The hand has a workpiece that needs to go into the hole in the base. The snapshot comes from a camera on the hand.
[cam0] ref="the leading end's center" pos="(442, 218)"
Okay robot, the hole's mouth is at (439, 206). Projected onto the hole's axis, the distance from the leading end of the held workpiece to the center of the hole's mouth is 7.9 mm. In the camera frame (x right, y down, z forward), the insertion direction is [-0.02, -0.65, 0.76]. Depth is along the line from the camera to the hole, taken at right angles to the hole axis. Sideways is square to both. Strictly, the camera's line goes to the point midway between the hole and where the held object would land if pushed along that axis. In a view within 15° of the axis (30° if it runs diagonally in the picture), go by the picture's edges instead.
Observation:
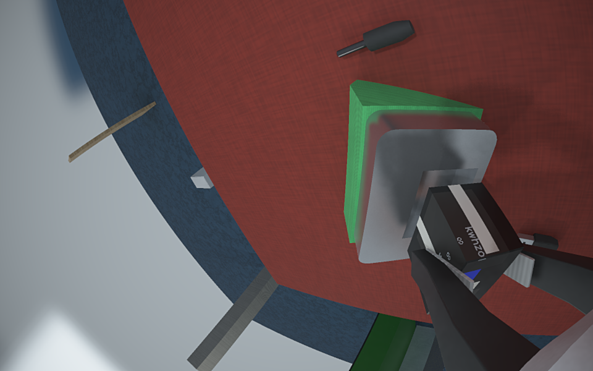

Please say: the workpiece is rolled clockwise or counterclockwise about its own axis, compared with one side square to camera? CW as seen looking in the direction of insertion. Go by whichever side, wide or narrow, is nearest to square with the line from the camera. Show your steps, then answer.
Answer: Across its leading end, its midline runs from (417, 222) to (465, 215)
Square to the camera, that would run from (418, 232) to (466, 204)
So it's rolled about 35° clockwise
Final answer: Clockwise

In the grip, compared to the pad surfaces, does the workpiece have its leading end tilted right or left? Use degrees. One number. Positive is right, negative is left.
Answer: 2

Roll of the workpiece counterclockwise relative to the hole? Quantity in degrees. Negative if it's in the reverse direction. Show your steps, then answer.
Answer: Across its leading end, its midline runs from (417, 222) to (465, 215)
Matched to the hole, that would run from (417, 221) to (465, 215)
So it's rolled about 1° counterclockwise
Final answer: 1
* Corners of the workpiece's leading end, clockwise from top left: (429, 187), (480, 182), (452, 242), (407, 249)
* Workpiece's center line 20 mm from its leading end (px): (459, 252)
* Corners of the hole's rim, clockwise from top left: (423, 171), (478, 168), (449, 232), (402, 238)
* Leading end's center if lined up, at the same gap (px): (445, 217)
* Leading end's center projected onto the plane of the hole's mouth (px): (436, 207)
